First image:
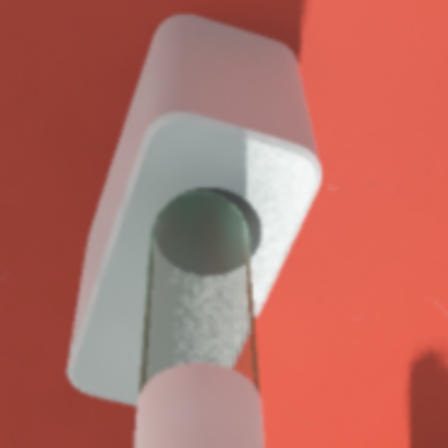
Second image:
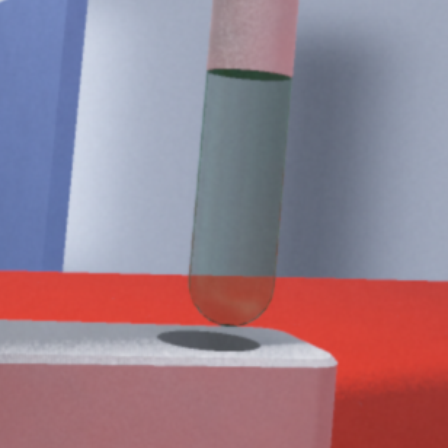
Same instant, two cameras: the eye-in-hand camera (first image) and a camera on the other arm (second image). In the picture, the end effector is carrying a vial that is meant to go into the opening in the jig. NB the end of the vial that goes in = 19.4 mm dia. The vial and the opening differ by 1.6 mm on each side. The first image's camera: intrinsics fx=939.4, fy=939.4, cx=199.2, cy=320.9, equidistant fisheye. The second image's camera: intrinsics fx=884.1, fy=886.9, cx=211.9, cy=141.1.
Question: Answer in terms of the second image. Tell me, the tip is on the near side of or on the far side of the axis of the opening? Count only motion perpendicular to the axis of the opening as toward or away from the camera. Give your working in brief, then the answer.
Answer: The second image: tip at (227, 325), opening at (208, 340)
The first image: tip at (199, 214), opening at (208, 233)
Let g be the gap along the axis, d the offset away from the second image's camera, and s the offset to the right in the second image
s ≈ 3.9 mm
In the second image it looks 3.7 mm out along the axis: 0.98 g + 0.18 d = 3.7
In the first image it looks -1.8 mm across the axis (right is positive): -0.77 d + 0.64 s = -1.8
Solving: g = 2.8 mm, d = 5.6 mm
Final answer: far side
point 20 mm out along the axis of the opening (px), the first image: (209, 290)
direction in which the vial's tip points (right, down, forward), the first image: [0.00, -0.63, 0.77]
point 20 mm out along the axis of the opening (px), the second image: (216, 248)
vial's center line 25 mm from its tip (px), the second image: (237, 213)
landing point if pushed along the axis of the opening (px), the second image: (226, 337)
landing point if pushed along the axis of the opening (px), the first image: (199, 206)
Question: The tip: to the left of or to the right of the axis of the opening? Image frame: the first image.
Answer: left
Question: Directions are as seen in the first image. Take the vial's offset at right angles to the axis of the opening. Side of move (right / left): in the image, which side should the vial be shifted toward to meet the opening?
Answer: Right
